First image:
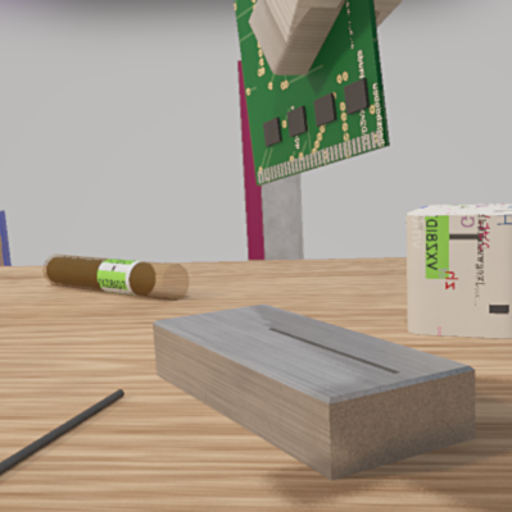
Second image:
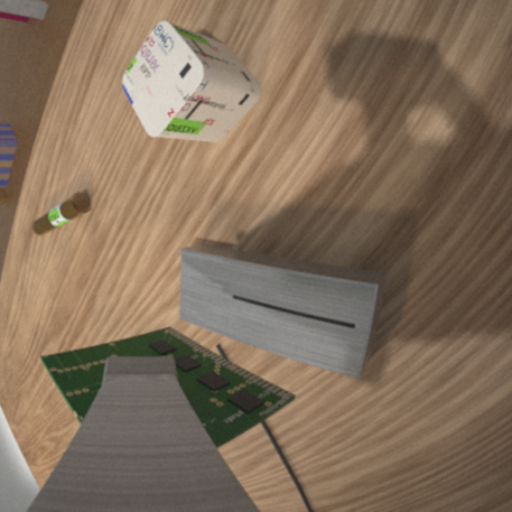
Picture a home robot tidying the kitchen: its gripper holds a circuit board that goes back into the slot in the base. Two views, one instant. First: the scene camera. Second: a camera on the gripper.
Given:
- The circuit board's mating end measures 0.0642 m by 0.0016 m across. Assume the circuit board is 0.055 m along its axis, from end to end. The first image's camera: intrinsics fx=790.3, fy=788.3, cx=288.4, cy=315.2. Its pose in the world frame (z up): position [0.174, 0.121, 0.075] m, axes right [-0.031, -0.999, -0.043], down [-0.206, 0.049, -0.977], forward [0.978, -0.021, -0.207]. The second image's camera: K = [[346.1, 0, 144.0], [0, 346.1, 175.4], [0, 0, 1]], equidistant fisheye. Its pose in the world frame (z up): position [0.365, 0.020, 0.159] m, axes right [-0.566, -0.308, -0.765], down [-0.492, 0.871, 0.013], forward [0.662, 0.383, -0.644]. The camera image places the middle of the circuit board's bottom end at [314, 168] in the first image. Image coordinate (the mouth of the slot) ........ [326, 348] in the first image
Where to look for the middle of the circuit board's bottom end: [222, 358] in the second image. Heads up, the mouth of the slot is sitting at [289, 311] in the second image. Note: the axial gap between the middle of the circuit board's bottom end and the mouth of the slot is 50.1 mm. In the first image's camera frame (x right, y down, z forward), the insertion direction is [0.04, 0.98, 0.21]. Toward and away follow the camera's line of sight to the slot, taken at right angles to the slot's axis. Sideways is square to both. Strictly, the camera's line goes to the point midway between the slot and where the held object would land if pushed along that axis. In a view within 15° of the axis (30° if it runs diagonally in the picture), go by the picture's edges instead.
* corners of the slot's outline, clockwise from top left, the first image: [268, 329], [274, 328], [399, 371], [392, 373]
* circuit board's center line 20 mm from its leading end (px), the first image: [305, 93]
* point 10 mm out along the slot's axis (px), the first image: [324, 313]
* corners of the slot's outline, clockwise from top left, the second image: [233, 294], [354, 323], [353, 328], [233, 298]
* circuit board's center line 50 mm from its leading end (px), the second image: [88, 405]
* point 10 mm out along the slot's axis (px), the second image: [278, 318]
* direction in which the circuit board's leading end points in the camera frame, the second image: [0.86, -0.01, 0.52]
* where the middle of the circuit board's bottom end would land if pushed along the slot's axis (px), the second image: [288, 314]
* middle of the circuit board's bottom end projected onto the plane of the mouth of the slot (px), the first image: [321, 349]
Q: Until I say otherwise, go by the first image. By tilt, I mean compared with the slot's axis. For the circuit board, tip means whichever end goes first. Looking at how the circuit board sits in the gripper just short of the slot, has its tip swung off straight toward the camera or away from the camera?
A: Its tip has swung 8° toward the camera.
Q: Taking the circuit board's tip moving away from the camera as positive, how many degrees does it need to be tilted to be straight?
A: 8°
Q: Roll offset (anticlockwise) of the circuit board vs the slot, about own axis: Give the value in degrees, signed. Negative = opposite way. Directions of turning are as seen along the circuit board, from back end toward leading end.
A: 0
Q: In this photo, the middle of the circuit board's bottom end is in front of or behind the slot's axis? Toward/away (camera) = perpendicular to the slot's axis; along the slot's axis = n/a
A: in front
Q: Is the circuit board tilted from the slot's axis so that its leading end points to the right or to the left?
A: right
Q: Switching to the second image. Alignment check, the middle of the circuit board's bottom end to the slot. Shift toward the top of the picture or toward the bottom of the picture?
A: up
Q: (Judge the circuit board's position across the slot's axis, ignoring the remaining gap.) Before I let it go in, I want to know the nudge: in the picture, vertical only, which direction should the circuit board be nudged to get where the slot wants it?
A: Up
